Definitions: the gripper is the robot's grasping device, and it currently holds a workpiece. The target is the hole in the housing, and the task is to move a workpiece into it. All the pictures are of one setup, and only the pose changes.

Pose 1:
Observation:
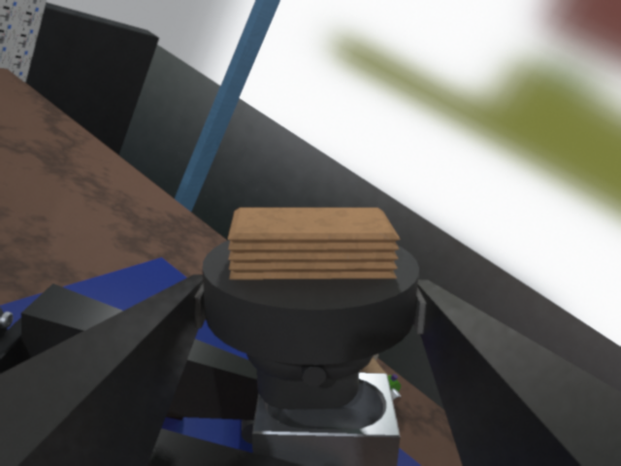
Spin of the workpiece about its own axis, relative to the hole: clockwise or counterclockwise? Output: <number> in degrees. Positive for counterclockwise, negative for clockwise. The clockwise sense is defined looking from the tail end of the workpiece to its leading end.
+4
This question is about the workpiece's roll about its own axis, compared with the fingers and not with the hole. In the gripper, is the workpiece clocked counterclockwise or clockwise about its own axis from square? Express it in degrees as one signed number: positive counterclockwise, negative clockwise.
+4
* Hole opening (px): (325, 400)
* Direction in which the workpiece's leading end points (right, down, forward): [-0.02, 0.94, 0.35]

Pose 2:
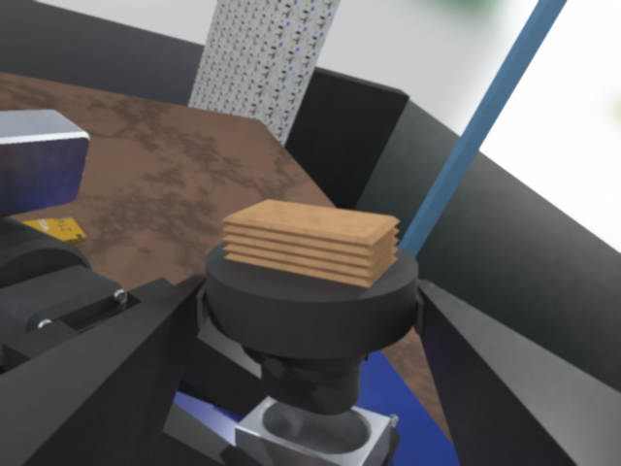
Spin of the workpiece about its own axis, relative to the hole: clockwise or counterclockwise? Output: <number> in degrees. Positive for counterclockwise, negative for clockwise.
+1
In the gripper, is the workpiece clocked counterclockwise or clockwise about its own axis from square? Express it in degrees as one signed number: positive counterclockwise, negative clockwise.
-26
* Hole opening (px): (314, 421)
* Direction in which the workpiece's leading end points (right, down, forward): [-0.01, 0.95, 0.31]

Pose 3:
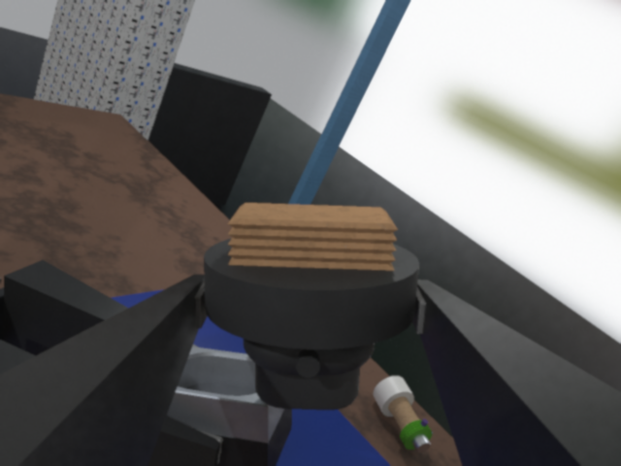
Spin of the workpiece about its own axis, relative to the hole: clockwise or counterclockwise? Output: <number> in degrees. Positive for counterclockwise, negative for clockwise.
+13
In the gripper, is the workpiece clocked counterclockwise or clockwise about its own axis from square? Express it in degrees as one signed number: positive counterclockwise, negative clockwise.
0
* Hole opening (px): (222, 372)
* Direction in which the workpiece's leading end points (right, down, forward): [-0.03, 0.97, 0.25]

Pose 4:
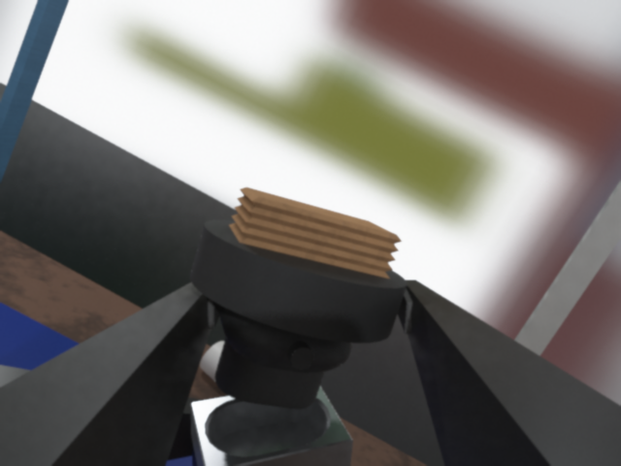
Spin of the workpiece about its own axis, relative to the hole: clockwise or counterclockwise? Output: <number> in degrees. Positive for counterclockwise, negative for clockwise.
-6
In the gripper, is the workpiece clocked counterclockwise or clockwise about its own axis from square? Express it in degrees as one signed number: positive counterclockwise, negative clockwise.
+17
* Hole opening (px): (268, 420)
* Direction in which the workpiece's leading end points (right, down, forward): [-0.29, 0.95, 0.13]

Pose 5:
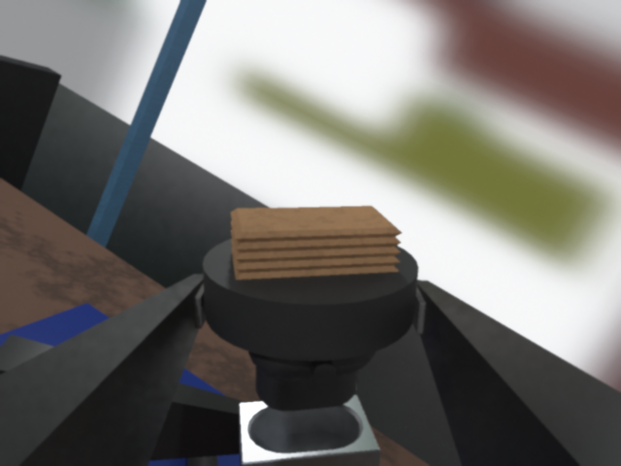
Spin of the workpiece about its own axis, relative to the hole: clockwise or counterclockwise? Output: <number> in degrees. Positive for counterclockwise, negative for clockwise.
+2
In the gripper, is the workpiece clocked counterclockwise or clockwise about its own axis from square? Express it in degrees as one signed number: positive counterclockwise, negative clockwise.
+12
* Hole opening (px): (305, 425)
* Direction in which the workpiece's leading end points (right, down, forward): [-0.03, 0.95, 0.32]

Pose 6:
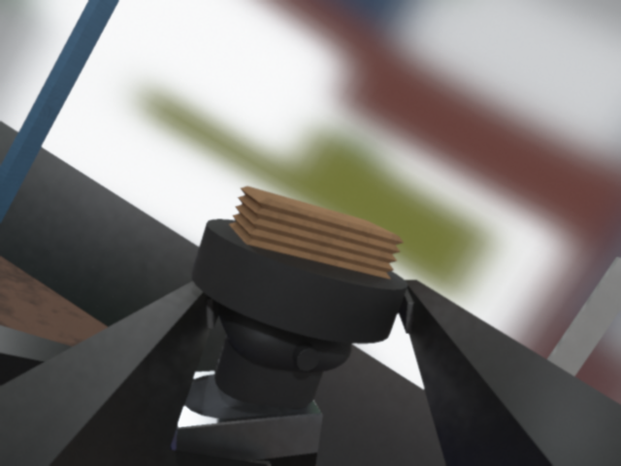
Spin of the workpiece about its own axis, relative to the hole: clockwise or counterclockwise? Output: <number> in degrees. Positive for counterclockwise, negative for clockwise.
0
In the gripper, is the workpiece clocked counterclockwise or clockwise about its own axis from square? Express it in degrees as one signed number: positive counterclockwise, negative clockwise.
+21
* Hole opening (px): (242, 392)
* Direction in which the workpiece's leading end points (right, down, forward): [-0.31, 0.94, 0.13]

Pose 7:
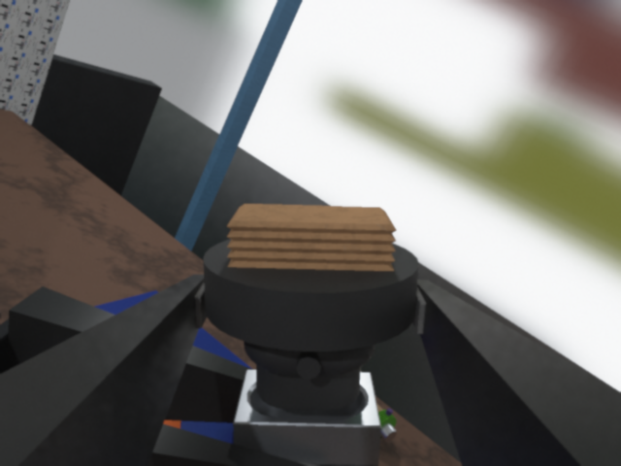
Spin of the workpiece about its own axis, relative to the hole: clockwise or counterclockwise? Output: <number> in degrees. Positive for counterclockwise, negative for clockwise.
0
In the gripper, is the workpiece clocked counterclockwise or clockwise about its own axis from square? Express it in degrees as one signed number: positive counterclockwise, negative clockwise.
0
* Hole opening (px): (307, 395)
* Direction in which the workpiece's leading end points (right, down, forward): [-0.02, 0.96, 0.26]

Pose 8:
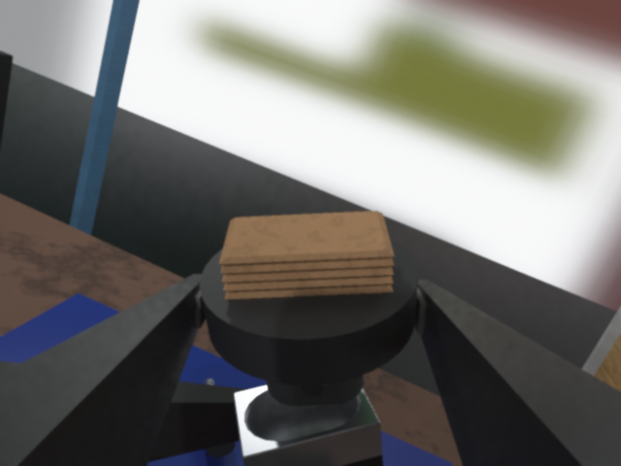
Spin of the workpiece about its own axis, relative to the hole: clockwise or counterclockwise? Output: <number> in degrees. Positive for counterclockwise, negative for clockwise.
-13
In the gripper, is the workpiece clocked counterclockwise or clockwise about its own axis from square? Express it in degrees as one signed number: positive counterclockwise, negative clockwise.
+1
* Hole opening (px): (302, 406)
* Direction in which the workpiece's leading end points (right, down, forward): [0.05, 0.86, 0.50]
